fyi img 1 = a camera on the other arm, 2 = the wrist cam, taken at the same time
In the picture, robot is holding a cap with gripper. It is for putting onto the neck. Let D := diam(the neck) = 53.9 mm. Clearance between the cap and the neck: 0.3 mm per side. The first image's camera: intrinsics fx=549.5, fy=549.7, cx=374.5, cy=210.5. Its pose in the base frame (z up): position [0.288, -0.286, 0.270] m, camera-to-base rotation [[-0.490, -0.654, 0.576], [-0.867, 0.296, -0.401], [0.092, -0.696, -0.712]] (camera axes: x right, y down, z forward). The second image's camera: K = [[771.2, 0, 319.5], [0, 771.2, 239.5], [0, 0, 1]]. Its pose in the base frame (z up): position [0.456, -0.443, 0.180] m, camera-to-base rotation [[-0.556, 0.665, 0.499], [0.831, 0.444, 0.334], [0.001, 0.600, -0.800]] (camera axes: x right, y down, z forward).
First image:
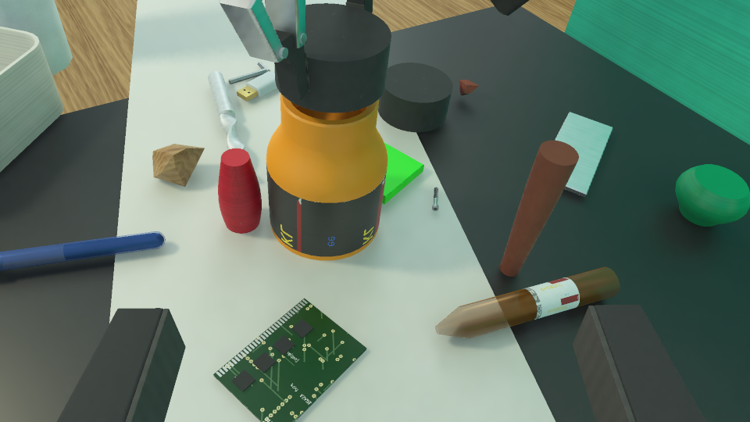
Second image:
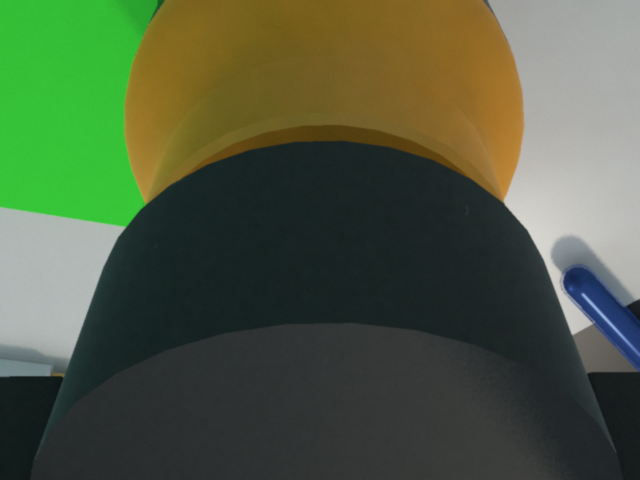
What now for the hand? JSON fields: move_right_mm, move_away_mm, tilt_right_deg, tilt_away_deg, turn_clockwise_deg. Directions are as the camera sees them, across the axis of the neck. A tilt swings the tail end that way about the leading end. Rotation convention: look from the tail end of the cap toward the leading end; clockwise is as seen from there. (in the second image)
{"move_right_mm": 0.2, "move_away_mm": 0.0, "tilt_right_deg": 0, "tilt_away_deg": 0, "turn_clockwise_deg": 0}
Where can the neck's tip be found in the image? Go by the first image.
(330, 95)
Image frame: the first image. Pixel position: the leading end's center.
(330, 80)
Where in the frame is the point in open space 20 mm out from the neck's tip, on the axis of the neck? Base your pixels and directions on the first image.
(331, 63)
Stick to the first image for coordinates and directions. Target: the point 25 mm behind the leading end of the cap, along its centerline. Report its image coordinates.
(332, 37)
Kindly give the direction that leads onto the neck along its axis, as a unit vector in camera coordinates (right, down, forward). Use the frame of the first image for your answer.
[-0.09, 0.70, 0.71]
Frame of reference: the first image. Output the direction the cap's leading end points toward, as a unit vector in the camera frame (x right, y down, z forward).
[-0.09, 0.70, 0.71]
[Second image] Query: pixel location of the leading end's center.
(324, 336)
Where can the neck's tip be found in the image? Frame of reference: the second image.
(325, 288)
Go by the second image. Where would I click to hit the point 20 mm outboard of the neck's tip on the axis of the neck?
(326, 397)
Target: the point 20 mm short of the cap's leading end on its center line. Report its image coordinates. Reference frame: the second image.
(325, 463)
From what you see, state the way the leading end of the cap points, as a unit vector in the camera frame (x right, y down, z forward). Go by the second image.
[0.00, -0.60, 0.80]
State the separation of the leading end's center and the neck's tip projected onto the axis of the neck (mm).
10 mm
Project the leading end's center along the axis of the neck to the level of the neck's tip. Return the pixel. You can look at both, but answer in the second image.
(324, 288)
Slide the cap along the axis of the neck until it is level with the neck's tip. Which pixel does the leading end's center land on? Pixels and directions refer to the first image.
(330, 95)
